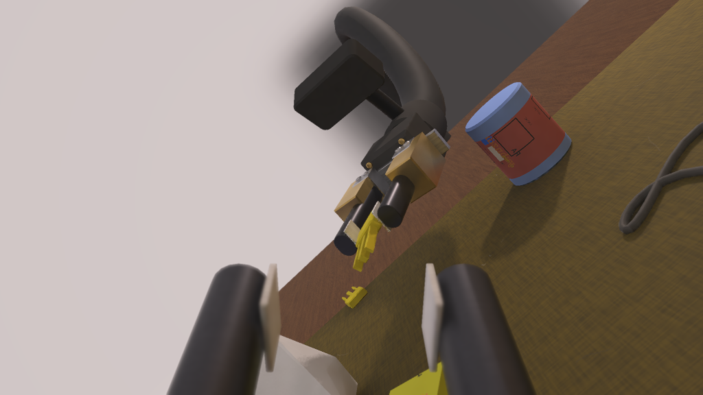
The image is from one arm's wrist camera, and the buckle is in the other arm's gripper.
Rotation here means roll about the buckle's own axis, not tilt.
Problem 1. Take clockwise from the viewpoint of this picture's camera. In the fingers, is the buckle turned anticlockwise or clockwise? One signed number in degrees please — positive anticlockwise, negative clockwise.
21
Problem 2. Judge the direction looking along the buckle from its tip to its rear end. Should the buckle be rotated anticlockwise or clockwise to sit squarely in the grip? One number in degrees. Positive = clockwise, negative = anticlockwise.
21
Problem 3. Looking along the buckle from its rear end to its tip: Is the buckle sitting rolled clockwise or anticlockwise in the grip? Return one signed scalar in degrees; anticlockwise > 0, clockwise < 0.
-21
